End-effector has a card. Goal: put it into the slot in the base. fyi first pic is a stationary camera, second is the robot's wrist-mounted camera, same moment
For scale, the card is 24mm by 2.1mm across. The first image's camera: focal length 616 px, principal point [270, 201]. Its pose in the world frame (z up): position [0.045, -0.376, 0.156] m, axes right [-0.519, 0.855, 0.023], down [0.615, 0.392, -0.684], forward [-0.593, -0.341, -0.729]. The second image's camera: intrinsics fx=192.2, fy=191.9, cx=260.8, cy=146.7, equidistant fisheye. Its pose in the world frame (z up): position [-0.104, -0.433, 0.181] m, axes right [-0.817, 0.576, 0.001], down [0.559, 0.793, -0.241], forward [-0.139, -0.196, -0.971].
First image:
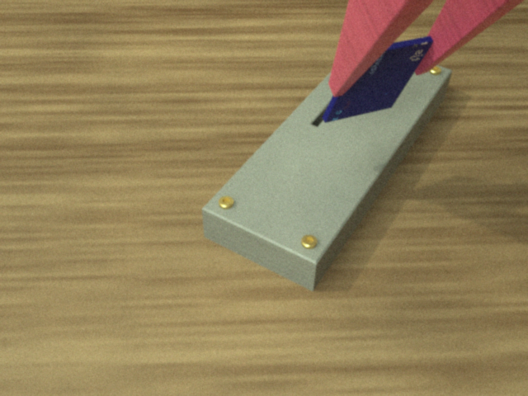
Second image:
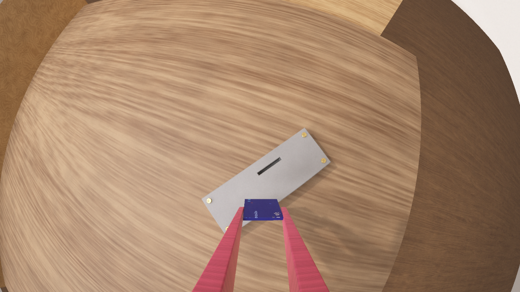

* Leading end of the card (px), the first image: [357, 112]
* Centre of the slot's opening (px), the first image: [329, 106]
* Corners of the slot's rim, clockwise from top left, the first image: [341, 89], [347, 91], [317, 126], [310, 123]
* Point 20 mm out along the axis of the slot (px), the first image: [335, 61]
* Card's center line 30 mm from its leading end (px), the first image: [392, 50]
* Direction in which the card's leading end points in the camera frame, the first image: [-0.19, 0.44, 0.88]
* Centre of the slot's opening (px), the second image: [269, 166]
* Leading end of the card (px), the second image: [260, 200]
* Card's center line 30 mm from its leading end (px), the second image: [263, 217]
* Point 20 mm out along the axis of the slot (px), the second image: [270, 162]
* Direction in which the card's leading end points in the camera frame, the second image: [-0.05, -0.09, 0.99]
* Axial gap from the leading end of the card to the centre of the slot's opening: 21.1 mm
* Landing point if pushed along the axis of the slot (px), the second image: [260, 199]
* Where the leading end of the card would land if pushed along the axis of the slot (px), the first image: [349, 162]
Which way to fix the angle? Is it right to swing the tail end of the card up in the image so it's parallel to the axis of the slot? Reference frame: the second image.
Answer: Yes
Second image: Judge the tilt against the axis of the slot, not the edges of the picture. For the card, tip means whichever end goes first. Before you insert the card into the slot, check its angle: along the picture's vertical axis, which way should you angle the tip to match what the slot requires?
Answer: Down
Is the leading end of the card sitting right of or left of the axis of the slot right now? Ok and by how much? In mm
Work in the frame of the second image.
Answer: Left, 7.6 mm
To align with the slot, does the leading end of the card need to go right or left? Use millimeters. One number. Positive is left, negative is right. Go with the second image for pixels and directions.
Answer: -7.6
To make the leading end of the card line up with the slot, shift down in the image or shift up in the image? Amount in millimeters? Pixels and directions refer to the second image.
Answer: Up, 29.2 mm
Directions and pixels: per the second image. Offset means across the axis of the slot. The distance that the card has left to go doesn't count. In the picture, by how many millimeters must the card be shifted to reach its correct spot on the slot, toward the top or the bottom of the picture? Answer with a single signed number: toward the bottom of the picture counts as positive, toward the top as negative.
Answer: -29.2 mm
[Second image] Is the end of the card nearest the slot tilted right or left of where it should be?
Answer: left
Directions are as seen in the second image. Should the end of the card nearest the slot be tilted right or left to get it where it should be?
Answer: right
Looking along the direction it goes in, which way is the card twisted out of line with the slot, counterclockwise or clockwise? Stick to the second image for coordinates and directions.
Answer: It's twisted 36° clockwise out of line.
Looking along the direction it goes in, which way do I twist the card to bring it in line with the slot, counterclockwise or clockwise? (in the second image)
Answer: Twist it 36° counterclockwise.
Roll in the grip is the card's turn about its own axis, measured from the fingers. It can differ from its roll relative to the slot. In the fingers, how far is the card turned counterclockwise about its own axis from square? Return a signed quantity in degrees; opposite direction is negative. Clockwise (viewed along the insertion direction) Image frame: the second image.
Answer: -1
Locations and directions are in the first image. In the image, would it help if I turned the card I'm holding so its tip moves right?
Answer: Yes
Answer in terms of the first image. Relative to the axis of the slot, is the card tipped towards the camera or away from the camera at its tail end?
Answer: Towards
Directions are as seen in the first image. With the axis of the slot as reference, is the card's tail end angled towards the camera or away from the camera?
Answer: Towards
